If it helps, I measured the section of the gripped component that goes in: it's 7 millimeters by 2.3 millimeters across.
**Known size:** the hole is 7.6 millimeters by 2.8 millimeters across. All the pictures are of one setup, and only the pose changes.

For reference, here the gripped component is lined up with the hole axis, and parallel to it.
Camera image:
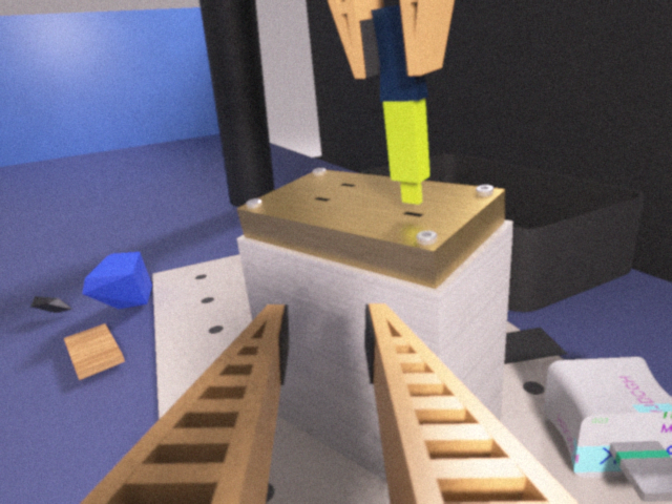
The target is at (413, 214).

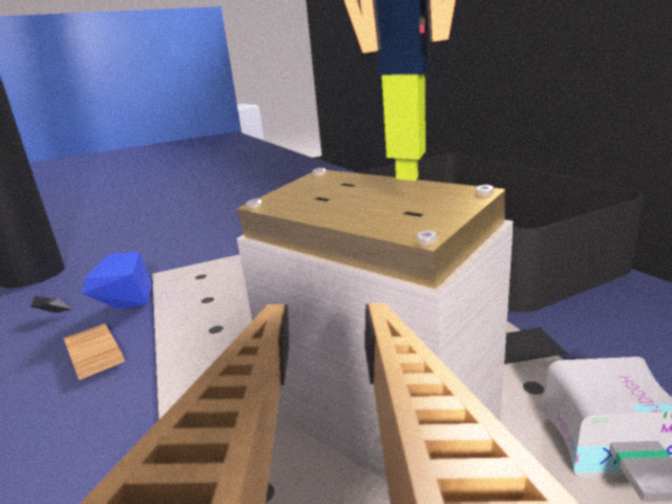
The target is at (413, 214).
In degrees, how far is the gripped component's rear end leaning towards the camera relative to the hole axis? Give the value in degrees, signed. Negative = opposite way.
6.0
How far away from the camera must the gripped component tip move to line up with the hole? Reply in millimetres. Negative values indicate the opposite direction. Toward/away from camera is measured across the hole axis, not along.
-0.8
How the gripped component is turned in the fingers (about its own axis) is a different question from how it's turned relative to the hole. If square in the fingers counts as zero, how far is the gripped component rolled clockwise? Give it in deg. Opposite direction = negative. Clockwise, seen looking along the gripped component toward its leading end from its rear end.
20.5

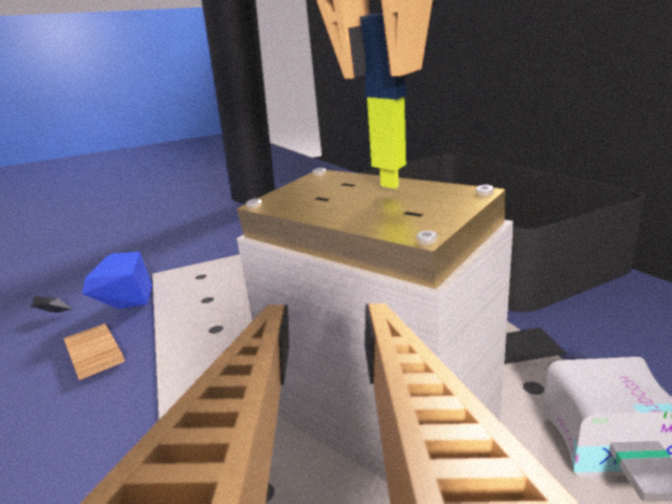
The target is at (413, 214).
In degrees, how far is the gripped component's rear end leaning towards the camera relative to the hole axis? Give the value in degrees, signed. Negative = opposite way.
3.8
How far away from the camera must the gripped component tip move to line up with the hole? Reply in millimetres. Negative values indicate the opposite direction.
-23.9

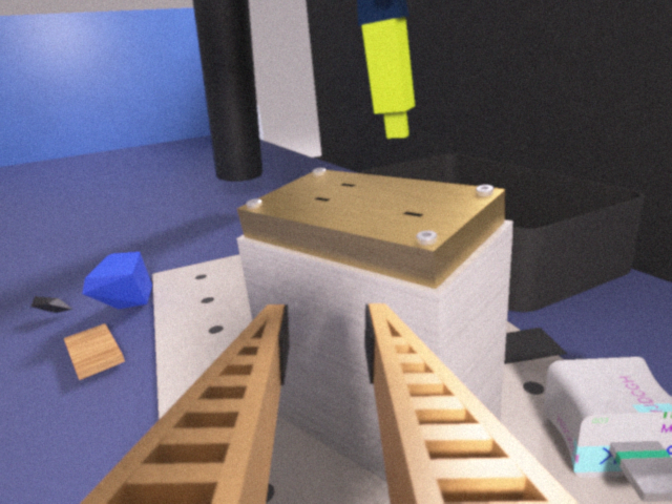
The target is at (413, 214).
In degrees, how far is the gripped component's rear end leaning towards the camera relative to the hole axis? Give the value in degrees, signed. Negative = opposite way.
-0.7
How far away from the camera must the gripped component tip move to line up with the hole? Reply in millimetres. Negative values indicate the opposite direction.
-1.9

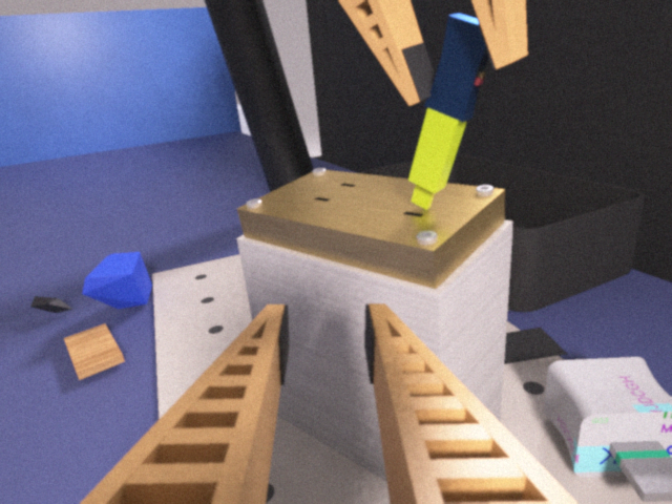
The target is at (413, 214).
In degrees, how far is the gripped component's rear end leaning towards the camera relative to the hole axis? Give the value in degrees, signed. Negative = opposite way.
10.2
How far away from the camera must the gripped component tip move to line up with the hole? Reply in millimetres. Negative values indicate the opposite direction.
-5.1
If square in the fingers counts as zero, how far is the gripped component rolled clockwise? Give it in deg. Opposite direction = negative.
-1.1

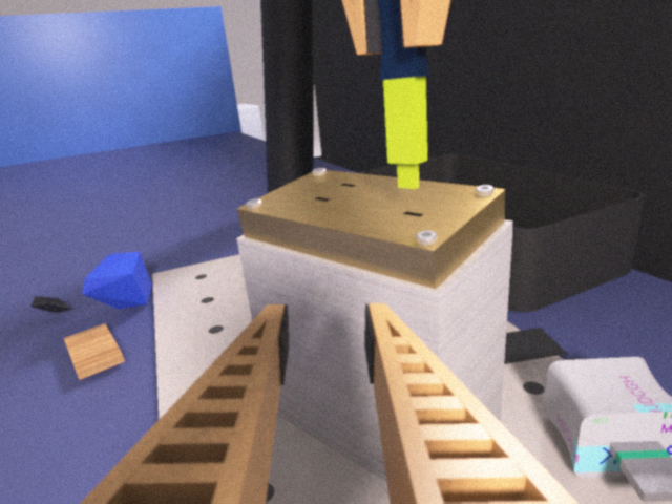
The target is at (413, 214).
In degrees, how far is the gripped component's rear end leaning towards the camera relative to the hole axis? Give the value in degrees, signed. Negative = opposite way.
-7.5
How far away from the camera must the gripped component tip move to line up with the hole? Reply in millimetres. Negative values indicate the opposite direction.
2.3
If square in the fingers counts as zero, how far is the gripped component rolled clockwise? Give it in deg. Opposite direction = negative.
-8.0

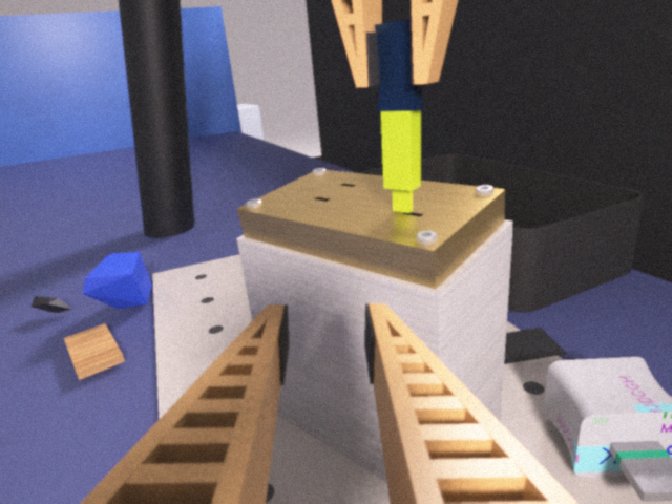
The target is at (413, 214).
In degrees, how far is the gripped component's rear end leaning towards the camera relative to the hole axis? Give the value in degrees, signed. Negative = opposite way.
-5.9
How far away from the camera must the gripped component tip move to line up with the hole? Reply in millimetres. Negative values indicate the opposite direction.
-3.1
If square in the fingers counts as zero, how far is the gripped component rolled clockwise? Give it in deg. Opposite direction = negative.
7.1
